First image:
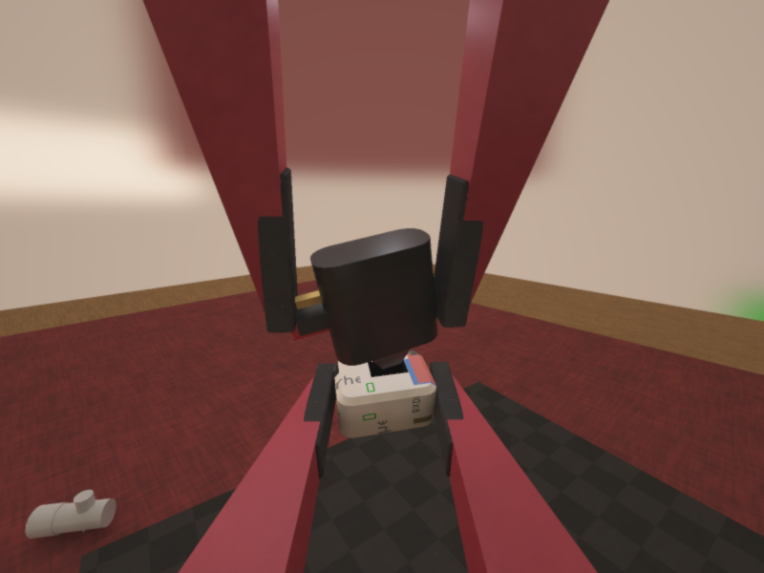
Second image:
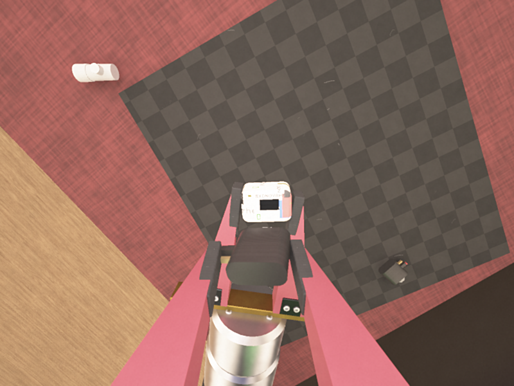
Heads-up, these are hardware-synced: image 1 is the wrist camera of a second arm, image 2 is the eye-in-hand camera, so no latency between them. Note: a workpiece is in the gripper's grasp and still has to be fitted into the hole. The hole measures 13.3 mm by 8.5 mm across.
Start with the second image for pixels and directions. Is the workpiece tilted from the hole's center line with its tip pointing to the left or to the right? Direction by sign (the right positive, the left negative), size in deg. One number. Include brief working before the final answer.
Tip at (267, 229)
30 mm back along its center line: (259, 261)
If it were straight, that would be at (267, 261)
The difference has a component of 8.3 px to the left
At about 1.9 px/mm, that's 8.3 / 1.9 = 4.4 mm
Its rear end leans asin(4.4 / 30) = 8° that way, so its tip points to the right
=> 8

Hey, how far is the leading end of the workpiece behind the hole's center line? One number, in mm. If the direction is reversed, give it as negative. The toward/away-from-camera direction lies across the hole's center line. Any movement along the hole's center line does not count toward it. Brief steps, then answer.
The second image: tip at (267, 229), hole at (269, 204)
The first image: tip at (390, 362), hole at (387, 367)
Let g be the gap along the axis, d the offset away from the second image's camera, and s the offset to the right in the second image
s ≈ -1.2 mm
In the second image it looks 16.0 mm out along the axis: 0.46 g + 0.89 d + 0.01 s = 16.0
In the first image it looks 1.3 mm out along the axis: 0.78 g - 0.62 d + 0.11 s = 1.3
Solving: g = 11.4 mm, d = 12.1 mm
=> 12.1

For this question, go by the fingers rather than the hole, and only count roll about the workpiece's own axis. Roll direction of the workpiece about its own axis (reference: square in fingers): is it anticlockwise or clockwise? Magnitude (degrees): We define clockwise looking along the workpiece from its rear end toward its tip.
9 degrees anticlockwise

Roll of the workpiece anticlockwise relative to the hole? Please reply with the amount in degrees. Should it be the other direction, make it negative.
6

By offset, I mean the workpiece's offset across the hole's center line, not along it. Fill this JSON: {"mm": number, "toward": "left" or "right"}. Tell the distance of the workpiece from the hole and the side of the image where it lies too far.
{"mm": 1.2, "toward": "left"}

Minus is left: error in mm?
-1.2 mm
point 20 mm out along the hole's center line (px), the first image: (387, 318)
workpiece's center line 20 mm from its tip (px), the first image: (381, 308)
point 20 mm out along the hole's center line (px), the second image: (269, 220)
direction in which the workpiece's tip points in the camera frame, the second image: [0.19, -0.42, 0.89]
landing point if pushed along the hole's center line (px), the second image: (267, 220)
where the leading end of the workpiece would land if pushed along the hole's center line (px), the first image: (390, 391)

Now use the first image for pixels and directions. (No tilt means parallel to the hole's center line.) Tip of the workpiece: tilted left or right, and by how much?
Right by 8°

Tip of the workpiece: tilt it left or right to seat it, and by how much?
Left by 8°
